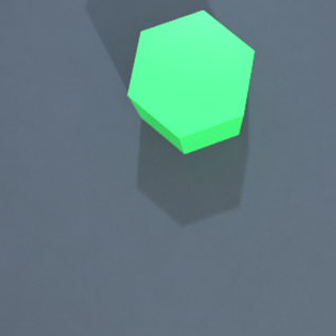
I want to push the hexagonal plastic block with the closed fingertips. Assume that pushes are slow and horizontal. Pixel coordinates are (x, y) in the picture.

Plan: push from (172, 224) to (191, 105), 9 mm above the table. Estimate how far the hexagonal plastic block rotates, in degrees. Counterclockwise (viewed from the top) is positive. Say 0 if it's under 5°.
0
